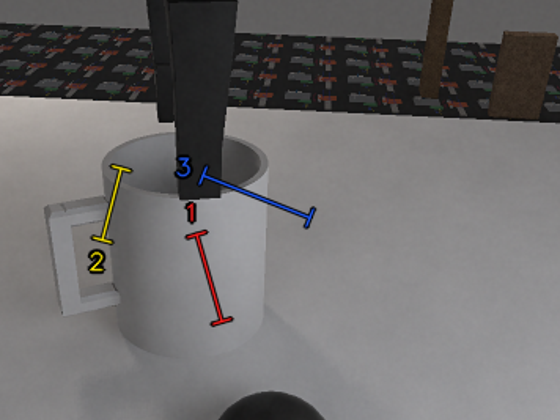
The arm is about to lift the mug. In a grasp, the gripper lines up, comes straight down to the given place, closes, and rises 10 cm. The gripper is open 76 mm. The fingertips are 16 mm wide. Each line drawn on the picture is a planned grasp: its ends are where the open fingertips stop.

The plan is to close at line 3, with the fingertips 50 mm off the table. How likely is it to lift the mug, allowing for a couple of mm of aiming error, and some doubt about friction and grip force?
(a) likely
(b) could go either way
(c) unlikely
c
